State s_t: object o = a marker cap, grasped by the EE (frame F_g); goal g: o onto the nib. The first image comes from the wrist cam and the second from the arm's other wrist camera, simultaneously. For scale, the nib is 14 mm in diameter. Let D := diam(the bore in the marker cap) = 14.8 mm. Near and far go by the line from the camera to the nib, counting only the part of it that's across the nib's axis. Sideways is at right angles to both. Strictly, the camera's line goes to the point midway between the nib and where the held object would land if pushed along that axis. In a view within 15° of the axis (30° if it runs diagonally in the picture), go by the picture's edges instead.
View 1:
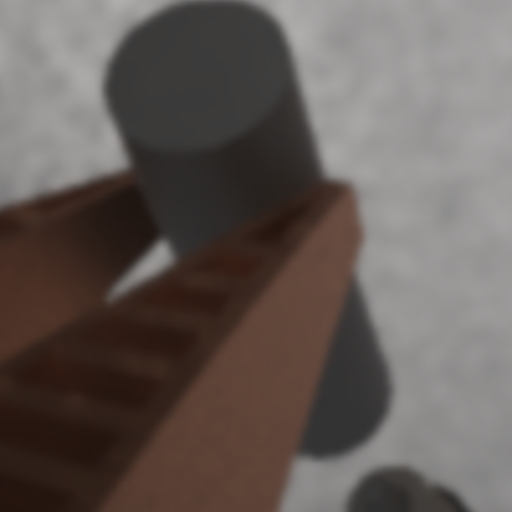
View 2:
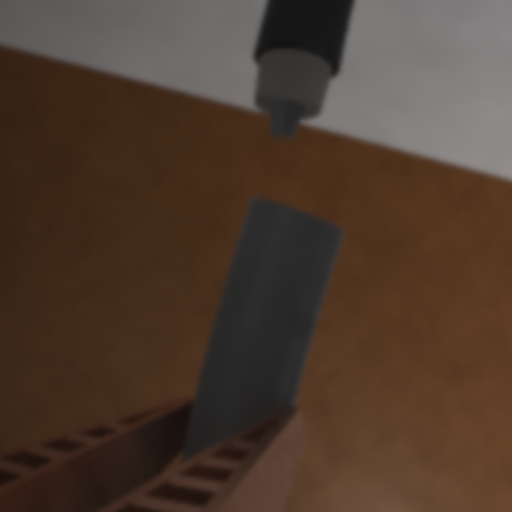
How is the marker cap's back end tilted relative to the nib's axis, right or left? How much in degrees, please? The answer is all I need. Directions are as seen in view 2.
12° left

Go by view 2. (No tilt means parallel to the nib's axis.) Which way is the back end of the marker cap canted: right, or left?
It's canted left.

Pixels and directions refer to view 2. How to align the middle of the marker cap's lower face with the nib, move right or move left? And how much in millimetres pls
5.2 mm left

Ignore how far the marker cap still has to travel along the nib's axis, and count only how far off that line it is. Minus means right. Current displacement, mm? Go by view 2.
-5.2 mm

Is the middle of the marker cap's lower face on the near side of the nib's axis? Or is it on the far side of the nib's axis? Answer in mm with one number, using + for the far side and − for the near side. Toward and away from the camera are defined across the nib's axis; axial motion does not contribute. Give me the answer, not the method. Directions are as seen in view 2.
3.0

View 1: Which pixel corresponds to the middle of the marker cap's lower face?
(321, 392)

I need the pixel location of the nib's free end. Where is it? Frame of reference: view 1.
(370, 487)

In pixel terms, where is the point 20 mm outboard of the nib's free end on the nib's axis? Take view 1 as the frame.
(295, 400)

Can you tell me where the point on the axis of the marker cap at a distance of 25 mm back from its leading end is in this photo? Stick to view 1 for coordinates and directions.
(270, 273)

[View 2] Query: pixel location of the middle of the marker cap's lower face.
(298, 214)

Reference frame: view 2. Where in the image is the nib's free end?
(282, 135)

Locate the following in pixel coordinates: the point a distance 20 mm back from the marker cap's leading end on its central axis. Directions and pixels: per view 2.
(264, 325)

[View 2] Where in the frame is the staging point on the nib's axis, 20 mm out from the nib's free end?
(265, 249)

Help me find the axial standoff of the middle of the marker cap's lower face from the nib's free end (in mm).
12.8

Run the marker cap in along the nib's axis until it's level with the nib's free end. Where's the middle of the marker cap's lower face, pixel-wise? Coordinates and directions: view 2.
(308, 144)

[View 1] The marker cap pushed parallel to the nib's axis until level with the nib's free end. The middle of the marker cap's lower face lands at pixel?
(366, 447)
